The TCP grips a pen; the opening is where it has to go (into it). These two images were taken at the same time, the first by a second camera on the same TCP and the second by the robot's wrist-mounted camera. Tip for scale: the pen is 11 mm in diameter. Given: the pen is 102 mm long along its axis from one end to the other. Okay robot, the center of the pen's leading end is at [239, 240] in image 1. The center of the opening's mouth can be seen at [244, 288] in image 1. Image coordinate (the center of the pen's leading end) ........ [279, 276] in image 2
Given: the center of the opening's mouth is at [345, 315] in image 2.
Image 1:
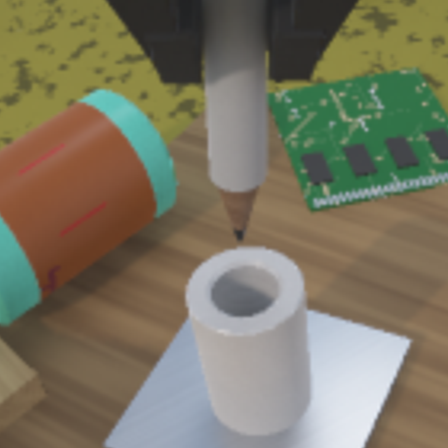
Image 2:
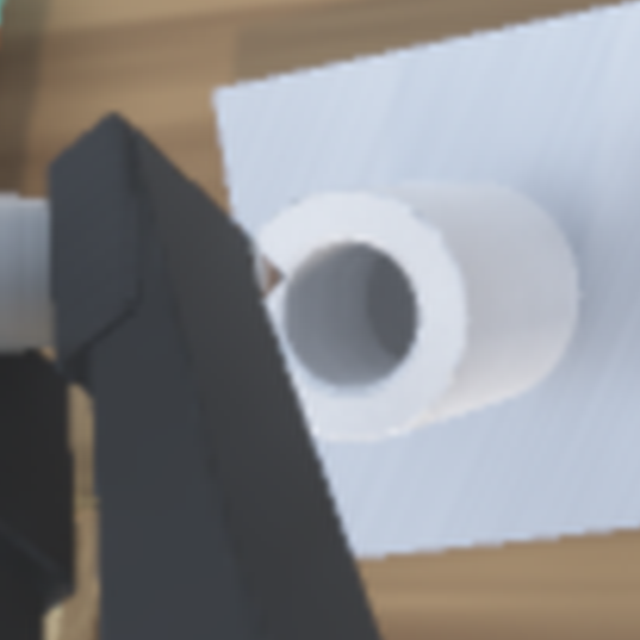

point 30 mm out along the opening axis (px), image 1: [227, 178]
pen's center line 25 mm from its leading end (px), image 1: [237, 143]
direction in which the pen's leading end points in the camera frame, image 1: [0.00, 0.67, 0.74]
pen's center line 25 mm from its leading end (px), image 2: [175, 275]
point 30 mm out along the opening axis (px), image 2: [208, 339]
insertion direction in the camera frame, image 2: [0.52, -0.01, 0.85]
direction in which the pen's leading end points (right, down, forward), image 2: [0.46, 0.04, 0.89]
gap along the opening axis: 8.9 mm
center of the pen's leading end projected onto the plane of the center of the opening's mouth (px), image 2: [317, 272]
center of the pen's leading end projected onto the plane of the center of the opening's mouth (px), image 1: [244, 270]
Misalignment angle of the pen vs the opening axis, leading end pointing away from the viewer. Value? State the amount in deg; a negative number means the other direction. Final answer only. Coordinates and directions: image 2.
4.7
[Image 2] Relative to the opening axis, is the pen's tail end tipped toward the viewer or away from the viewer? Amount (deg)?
4.7° toward
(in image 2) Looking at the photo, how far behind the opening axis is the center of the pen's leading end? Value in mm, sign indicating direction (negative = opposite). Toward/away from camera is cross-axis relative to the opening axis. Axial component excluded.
2.3
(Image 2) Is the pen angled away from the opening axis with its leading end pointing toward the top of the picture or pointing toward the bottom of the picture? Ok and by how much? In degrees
2.6° down
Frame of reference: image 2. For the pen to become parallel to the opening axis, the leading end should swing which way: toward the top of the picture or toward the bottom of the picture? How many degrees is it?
2.6° up
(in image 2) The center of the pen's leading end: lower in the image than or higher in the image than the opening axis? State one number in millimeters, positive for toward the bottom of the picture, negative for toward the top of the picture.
-4.6
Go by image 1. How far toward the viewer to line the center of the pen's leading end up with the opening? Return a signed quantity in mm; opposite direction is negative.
5.1
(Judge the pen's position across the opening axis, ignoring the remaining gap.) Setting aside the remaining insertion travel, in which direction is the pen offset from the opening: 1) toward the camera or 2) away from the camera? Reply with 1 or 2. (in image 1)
2
